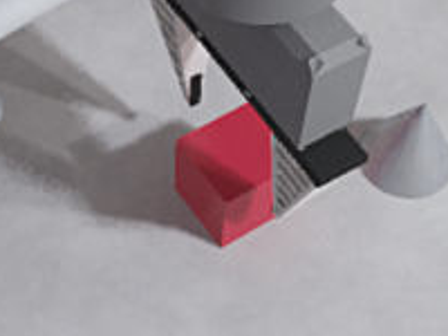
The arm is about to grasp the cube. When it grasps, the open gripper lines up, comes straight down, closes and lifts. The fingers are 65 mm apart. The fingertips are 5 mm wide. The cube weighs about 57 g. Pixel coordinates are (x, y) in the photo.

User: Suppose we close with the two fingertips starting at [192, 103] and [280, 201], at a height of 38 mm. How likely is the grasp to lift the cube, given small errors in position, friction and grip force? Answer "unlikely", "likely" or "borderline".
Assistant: borderline
